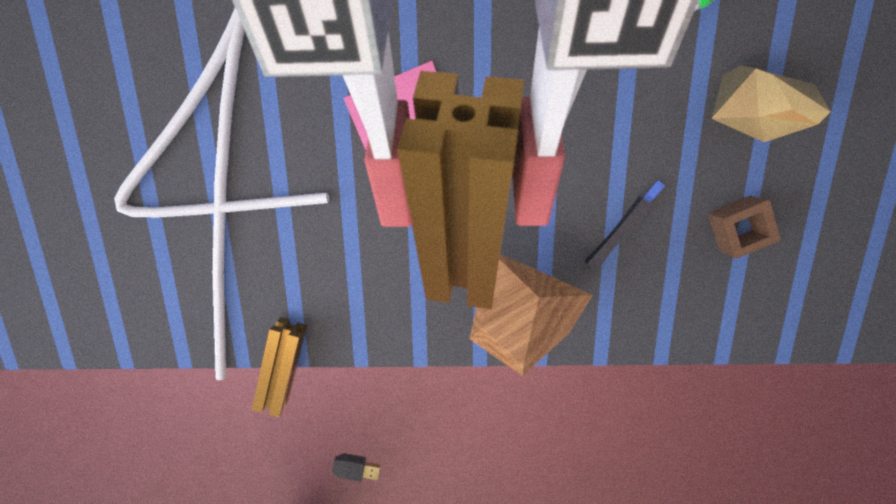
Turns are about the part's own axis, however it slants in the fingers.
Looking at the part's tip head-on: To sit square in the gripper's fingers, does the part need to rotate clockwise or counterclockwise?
Clockwise
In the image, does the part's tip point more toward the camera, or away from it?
Away
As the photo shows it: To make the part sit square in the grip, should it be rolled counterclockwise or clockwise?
Counterclockwise
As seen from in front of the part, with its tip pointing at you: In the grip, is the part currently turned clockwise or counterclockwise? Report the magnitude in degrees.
Counterclockwise, 9.0 deg
